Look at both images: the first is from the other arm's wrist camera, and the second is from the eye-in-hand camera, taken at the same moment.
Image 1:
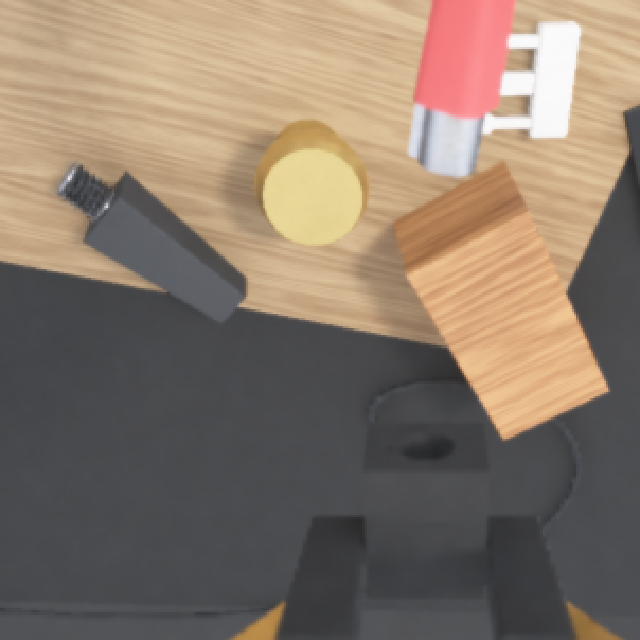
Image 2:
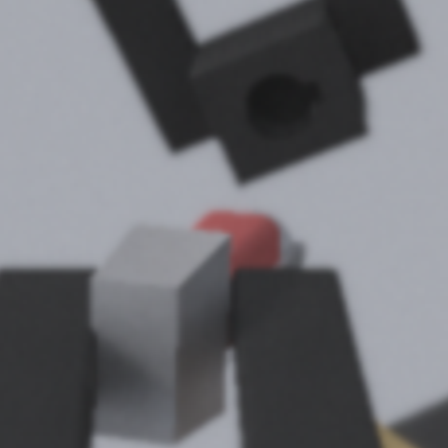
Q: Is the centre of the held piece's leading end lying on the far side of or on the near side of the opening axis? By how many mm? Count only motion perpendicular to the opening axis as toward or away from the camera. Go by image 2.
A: Far side, 4.8 mm
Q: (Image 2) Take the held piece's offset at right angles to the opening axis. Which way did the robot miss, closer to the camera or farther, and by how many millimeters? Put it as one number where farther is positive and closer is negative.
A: +4.8 mm
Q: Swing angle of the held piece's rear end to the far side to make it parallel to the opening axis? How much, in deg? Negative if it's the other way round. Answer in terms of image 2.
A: +4
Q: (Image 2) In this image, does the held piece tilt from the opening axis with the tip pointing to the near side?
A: No
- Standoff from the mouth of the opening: 40.7 mm
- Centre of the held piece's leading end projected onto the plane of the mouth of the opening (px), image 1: (442, 434)
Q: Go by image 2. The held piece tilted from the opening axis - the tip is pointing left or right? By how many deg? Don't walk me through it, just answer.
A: Right, 13°
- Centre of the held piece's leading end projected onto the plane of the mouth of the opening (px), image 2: (272, 142)
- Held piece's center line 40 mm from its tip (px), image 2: (135, 360)
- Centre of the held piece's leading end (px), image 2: (258, 246)
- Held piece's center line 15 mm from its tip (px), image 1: (467, 44)
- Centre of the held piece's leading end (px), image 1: (445, 165)
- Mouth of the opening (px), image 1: (425, 446)
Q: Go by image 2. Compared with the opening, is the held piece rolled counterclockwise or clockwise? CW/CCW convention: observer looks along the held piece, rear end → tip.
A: Clockwise
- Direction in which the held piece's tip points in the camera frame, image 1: [-0.16, 0.74, 0.65]
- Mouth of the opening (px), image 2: (279, 107)
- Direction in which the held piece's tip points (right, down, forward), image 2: [0.28, -0.24, 0.93]
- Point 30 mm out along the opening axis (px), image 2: (270, 175)
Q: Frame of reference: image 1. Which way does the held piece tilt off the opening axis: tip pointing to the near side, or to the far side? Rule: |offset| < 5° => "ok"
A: Far side
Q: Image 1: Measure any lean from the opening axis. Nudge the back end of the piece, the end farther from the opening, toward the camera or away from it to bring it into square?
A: Away from it
